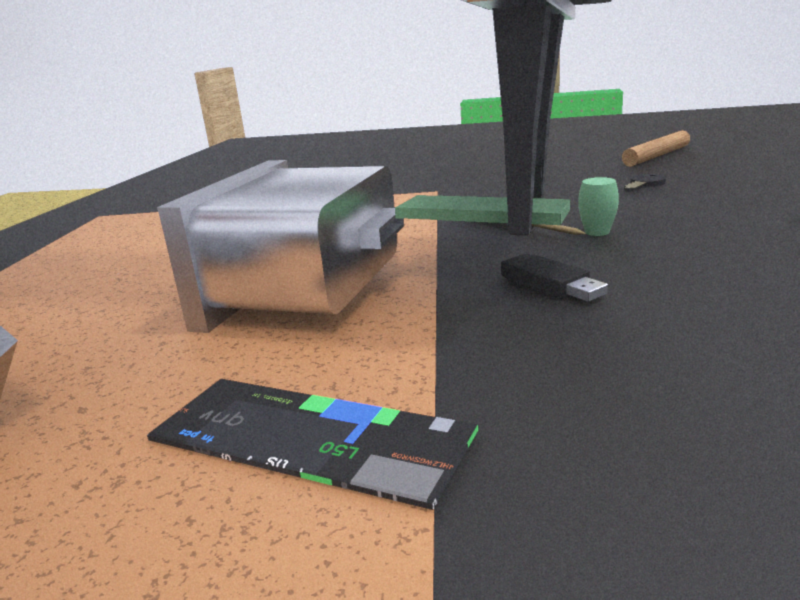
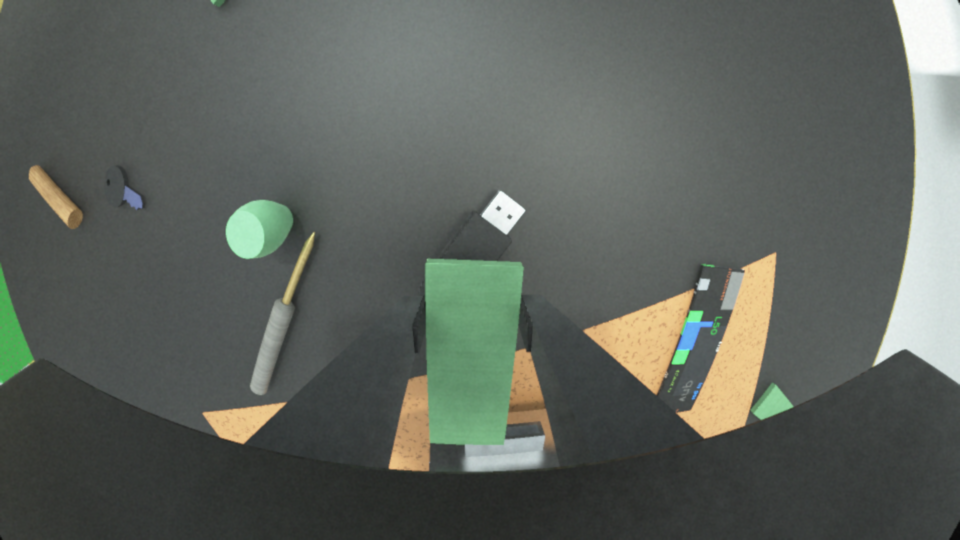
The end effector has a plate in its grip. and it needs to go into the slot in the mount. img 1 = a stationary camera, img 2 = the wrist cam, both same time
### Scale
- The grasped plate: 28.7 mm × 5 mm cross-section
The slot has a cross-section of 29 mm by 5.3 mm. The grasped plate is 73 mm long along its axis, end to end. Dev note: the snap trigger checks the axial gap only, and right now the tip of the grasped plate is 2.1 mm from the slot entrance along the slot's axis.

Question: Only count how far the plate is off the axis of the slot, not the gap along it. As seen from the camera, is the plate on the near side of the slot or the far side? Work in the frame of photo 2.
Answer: near
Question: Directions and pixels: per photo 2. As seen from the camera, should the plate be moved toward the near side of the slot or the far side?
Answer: far
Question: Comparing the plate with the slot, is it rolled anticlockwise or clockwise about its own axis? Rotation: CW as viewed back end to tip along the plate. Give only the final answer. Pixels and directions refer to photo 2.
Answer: Clockwise
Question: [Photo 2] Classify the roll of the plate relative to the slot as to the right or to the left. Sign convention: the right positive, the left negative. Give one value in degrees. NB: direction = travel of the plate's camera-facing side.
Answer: -4
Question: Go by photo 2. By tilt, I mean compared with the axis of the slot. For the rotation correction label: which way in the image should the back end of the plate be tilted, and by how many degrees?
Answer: Left, 3°
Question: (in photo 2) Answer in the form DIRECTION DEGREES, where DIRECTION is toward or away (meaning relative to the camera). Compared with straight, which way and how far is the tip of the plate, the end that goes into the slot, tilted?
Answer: toward 2
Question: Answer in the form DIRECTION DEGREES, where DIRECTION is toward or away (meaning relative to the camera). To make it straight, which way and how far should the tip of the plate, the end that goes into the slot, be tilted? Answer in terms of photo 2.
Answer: away 2
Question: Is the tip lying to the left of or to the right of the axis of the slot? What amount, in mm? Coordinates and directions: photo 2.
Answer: 14.9 mm left
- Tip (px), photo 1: (406, 206)
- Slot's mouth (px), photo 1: (392, 227)
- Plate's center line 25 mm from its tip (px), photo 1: (457, 208)
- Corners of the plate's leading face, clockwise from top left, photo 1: (394, 207), (416, 194), (417, 205), (395, 218)
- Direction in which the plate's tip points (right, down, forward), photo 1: [-0.93, -0.09, 0.36]
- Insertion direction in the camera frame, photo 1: [-0.95, -0.05, 0.32]
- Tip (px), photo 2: (466, 440)
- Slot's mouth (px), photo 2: (504, 431)
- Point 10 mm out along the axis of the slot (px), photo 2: (505, 414)
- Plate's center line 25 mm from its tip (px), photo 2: (469, 392)
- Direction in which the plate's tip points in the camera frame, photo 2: [-0.04, 0.96, 0.27]
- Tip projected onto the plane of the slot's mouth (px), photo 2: (467, 443)
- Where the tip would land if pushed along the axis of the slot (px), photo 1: (402, 206)
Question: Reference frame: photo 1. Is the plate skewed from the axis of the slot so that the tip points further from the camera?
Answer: Yes
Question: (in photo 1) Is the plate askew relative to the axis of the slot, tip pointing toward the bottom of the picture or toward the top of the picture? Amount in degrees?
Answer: 2° up
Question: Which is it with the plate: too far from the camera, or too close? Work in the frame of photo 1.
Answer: Too far from the camera, 13.5 mm.
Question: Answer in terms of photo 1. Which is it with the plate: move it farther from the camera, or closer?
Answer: Move it closer to the camera, 13.5 mm.
